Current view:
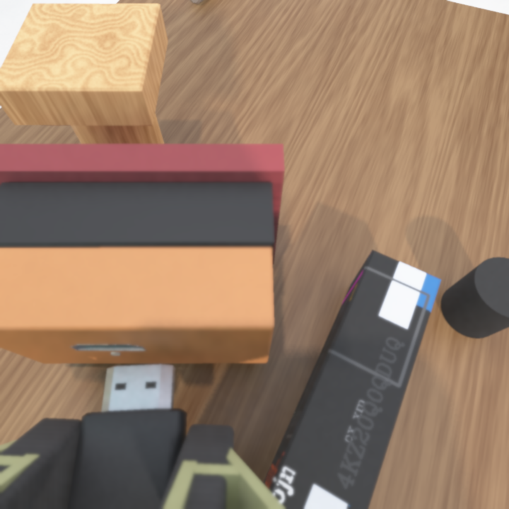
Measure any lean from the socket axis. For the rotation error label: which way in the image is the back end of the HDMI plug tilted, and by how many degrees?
Right, 2°

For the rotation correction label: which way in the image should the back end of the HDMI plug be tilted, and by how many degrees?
Left, 2°

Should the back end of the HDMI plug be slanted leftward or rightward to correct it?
It should be slanted leftward.

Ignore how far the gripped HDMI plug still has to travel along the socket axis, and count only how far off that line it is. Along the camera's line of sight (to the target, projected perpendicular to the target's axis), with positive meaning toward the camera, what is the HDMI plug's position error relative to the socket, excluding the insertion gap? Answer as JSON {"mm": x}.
{"mm": -1.8}

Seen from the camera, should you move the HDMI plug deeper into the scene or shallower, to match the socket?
Shallower

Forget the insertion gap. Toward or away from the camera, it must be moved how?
Toward the camera

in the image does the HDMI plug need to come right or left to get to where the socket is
left
